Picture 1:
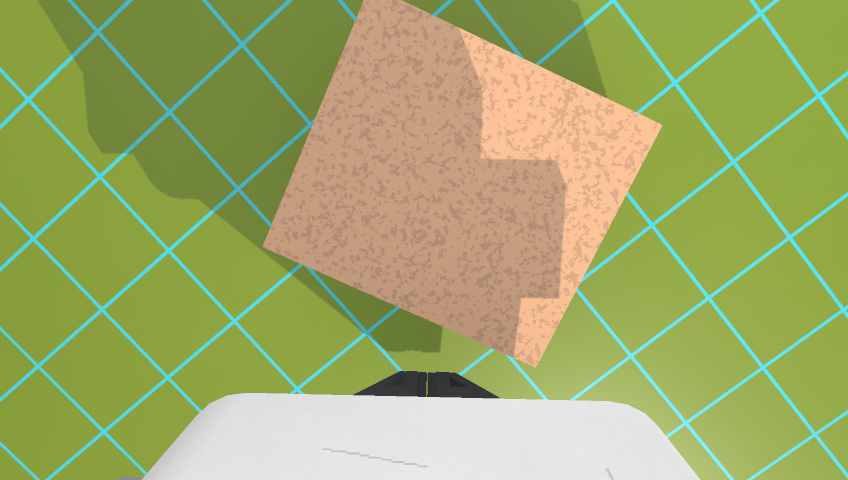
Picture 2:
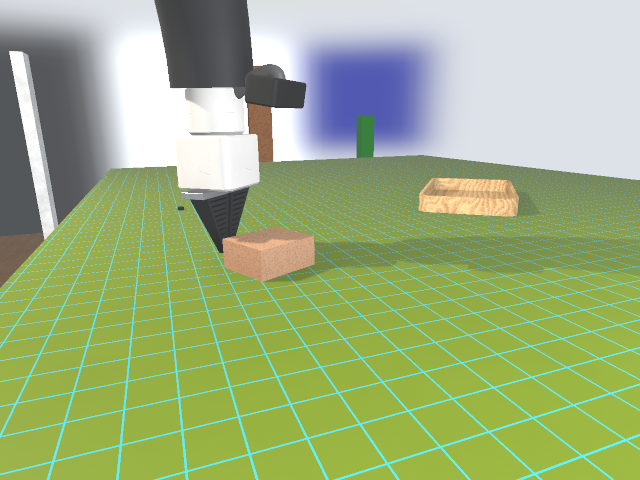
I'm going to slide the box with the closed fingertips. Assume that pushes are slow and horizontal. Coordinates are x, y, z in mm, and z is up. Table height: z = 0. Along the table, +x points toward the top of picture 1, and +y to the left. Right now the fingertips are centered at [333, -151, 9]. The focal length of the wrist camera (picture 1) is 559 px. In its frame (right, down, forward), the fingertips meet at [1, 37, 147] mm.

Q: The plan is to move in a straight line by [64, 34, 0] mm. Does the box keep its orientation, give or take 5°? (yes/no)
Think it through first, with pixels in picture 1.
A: The push goes from [427, 382] to [287, 134].
In picture 1, it goes mostly up.
The center of mass is at [454, 182].
The push's line passes left of the center of mass.
Pushing up, left of the center of mass, turns it clockwise.
Answer: no
